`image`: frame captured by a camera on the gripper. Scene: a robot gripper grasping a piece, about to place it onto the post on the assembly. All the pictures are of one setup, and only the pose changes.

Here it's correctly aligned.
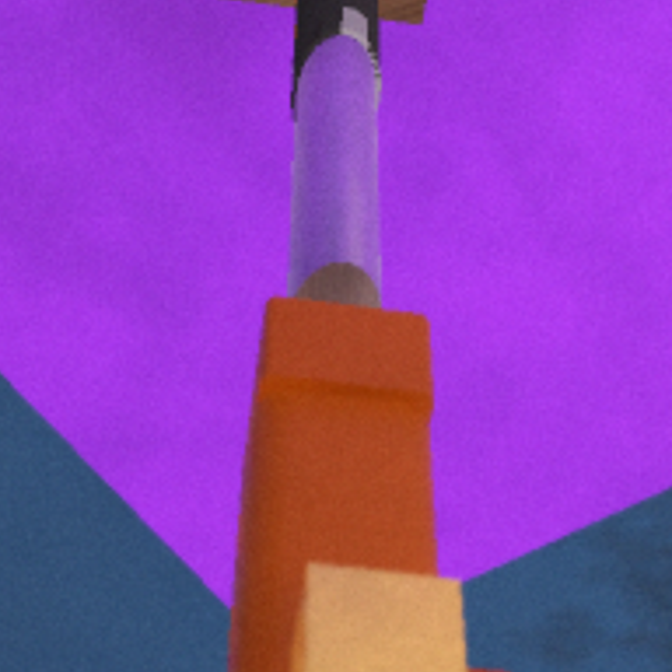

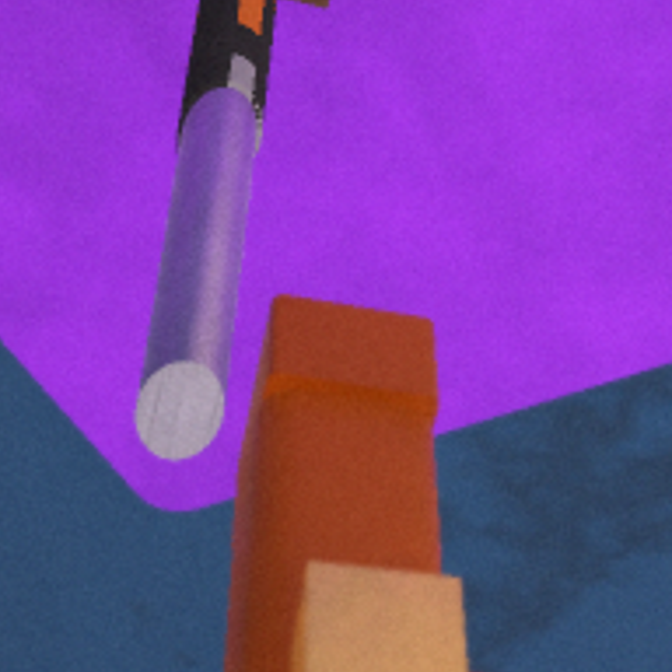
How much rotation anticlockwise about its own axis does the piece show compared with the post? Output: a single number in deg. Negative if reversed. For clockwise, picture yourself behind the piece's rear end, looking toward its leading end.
3
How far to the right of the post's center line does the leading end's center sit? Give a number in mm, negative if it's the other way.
17.6
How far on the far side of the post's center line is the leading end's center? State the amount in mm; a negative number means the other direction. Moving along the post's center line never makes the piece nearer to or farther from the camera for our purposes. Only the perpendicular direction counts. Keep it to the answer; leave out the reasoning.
-24.3
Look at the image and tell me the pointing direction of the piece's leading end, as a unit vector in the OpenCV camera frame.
[0.00, -0.65, 0.76]

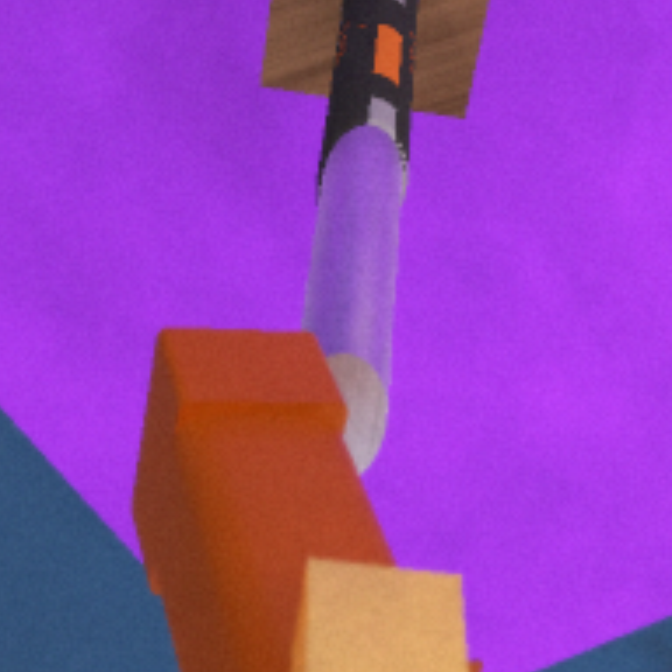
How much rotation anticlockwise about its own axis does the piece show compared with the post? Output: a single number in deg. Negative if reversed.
-3
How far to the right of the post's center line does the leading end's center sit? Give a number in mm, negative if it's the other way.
-12.5
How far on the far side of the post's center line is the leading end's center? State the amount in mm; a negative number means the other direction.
0.0
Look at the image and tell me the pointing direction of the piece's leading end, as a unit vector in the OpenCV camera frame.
[-0.25, -0.60, 0.76]

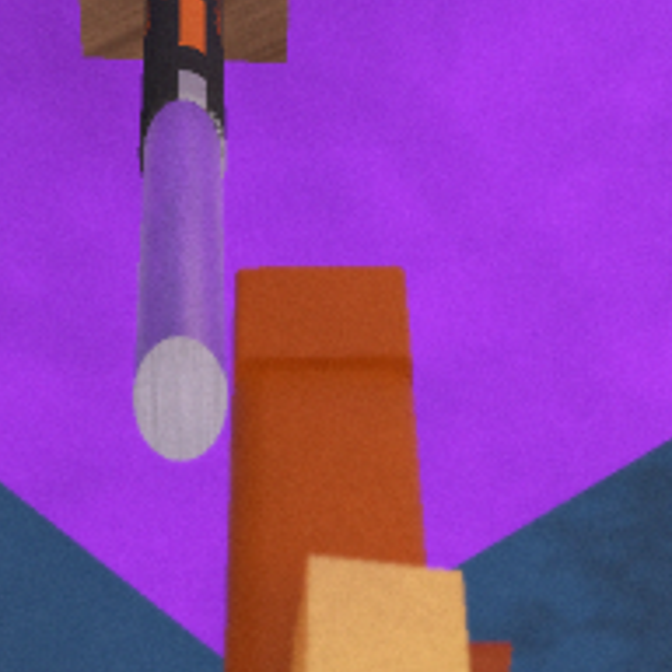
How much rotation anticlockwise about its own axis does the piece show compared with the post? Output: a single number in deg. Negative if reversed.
3
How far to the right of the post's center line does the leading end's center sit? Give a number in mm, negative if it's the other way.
15.8
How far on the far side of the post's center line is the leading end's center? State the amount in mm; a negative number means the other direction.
-14.8
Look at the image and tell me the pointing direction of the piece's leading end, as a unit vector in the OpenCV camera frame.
[-0.03, -0.73, 0.68]

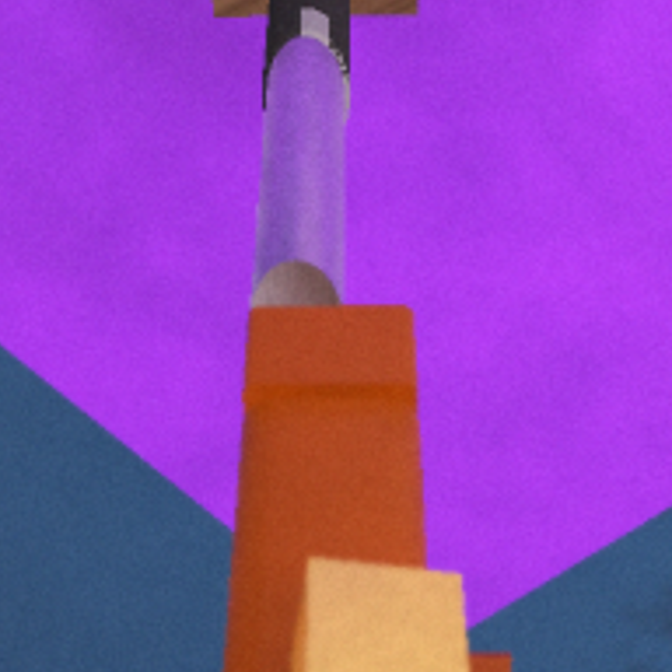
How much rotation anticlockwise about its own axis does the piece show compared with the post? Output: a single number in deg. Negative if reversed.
0
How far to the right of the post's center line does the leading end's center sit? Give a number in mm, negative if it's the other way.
4.2
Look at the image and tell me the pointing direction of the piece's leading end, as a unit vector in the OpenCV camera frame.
[0.00, -0.65, 0.76]

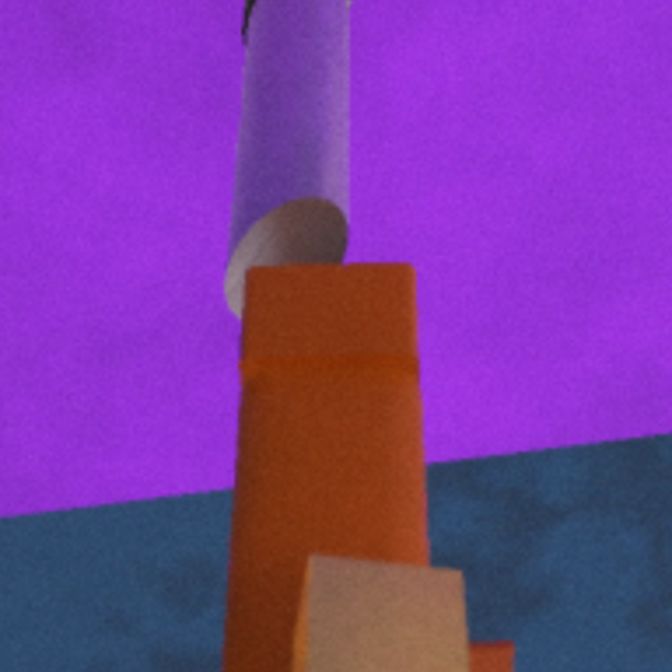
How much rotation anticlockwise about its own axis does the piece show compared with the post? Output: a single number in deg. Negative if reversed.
34
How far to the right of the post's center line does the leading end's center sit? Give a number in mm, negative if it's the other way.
5.5
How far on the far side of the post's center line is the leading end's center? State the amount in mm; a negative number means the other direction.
6.5
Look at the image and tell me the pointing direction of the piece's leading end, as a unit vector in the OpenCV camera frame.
[0.00, -0.74, 0.68]

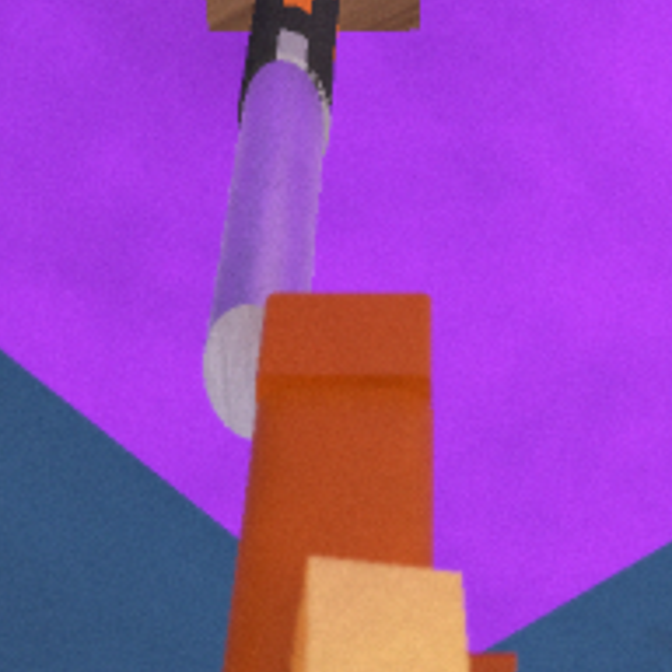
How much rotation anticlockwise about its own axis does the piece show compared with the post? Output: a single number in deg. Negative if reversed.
1
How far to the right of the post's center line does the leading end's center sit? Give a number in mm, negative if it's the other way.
10.8
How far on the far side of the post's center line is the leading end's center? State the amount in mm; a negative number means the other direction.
-0.9
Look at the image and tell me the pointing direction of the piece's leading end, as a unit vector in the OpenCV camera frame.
[0.04, -0.68, 0.74]

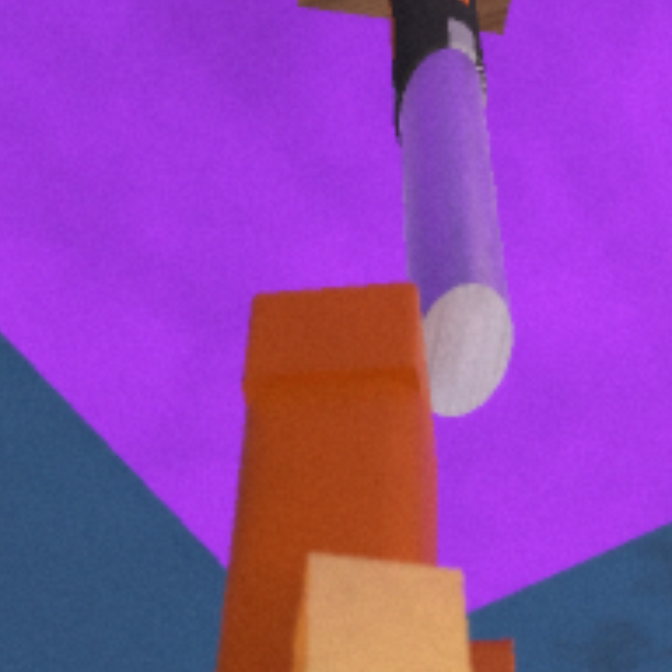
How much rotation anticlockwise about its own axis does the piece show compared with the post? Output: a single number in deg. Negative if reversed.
15
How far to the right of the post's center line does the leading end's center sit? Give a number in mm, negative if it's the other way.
-12.6
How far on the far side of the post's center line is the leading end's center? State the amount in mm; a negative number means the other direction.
-2.3
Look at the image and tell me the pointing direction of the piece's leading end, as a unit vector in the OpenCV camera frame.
[0.03, -0.69, 0.73]
